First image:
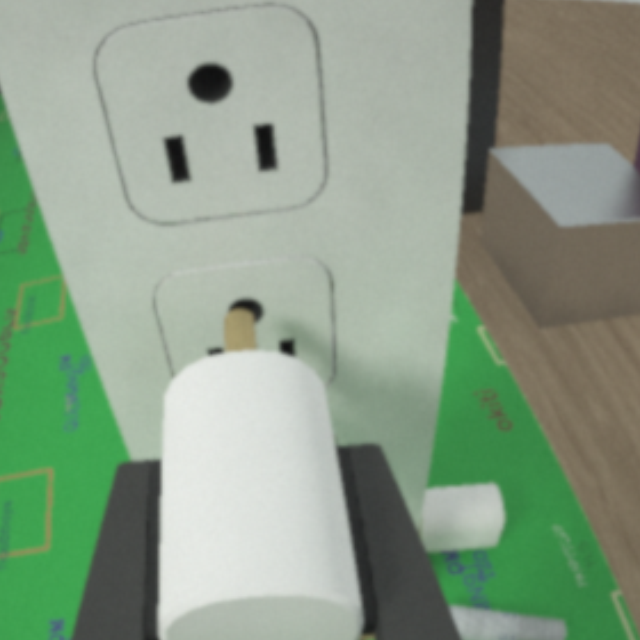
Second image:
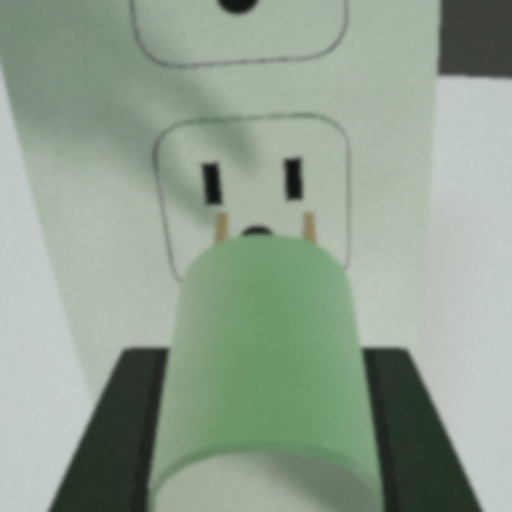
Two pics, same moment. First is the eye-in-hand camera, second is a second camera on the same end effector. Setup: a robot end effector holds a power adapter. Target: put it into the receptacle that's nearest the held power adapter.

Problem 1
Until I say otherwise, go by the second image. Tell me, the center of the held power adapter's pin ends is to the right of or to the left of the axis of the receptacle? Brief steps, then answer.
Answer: Tip at (265, 257), receptacle at (255, 210)
Gap along the axis ≈ 7.1 mm
Pushed straight in, it lands at (265, 233)
Its miss has a component of 10.7 px right
Scale that way ≈ 6.21 px/mm
Offset = 10.7 / 6.21 = 1.7 mm
Answer: Right
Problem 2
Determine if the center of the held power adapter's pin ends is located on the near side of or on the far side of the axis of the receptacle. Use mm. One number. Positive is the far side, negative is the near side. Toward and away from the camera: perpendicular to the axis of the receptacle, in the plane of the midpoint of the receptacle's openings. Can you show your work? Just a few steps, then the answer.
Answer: The second image: tip at (265, 257), receptacle at (255, 210)
The first image: tip at (240, 346), receptacle at (249, 338)
Let g be the gap along the axis, d the offset away from the second image's camera, and s the offset to the right in the second image
s ≈ 1.7 mm
In the second image it looks 7.3 mm out along the axis: 0.49 g + 0.87 d - 0.01 s = 7.3
In the first image it looks 1.3 mm out along the axis: 0.65 g - 0.76 d - 0.03 s = 1.3
Solving: g = 7.2 mm, d = 4.4 mm
Answer: 4.4
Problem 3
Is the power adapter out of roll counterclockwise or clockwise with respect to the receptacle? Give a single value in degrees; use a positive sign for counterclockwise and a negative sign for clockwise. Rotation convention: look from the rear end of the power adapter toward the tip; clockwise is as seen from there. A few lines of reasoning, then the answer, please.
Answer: Across its tip, its midline runs from (219, 257) to (311, 257)
Matched to the receptacle, that would run from (219, 259) to (311, 255)
So it's rolled about 4° clockwise
Answer: -4
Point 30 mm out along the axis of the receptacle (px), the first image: (261, 473)
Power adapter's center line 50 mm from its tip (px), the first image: (261, 633)
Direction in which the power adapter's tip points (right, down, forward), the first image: [-0.04, -0.77, 0.63]
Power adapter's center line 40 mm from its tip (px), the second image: (265, 452)
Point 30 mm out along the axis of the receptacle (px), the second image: (252, 326)
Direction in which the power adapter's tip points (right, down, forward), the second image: [0.00, -0.66, 0.75]
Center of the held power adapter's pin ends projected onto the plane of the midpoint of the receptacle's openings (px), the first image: (238, 319)
